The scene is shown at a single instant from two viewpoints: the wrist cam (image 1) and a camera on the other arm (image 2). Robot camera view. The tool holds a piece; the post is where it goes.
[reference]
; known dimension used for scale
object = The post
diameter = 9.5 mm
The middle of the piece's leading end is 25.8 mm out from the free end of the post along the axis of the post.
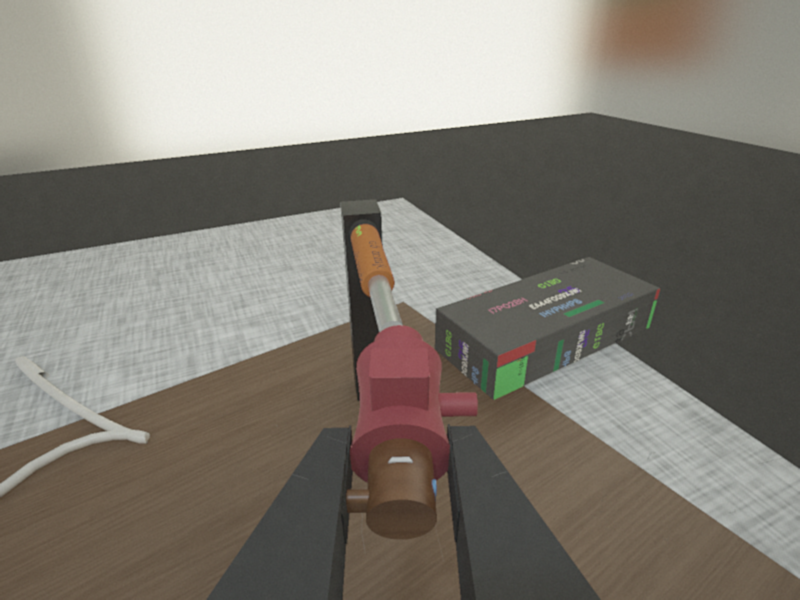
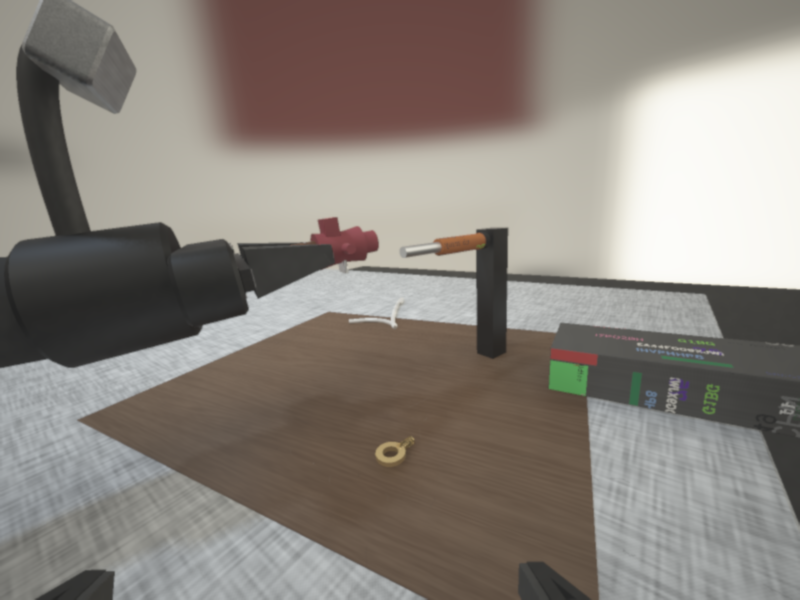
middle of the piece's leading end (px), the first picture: x=398, y=344
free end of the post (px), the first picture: x=391, y=331
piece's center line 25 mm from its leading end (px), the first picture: x=399, y=399
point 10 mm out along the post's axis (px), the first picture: x=396, y=345
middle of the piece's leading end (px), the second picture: x=374, y=240
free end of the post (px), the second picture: x=402, y=252
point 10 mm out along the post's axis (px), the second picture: x=393, y=253
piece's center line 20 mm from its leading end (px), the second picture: x=349, y=245
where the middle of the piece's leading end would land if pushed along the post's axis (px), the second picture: x=400, y=237
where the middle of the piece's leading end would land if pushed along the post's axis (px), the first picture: x=387, y=305

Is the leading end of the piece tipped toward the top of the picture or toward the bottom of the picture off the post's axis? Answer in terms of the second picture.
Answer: up

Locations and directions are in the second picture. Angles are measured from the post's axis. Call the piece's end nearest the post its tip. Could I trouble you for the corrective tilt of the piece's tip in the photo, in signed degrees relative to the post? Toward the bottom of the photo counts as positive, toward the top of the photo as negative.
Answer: +3.9°

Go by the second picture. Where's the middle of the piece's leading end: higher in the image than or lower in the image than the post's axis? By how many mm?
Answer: higher, 11.9 mm

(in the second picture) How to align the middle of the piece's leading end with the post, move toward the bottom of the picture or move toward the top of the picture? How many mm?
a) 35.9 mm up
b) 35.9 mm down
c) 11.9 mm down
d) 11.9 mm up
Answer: c

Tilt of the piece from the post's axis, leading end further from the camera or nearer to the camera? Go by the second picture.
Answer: nearer

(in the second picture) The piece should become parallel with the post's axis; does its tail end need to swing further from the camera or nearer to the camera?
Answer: nearer

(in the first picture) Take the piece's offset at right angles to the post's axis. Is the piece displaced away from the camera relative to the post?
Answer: No

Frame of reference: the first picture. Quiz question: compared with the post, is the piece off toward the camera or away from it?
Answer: Toward it
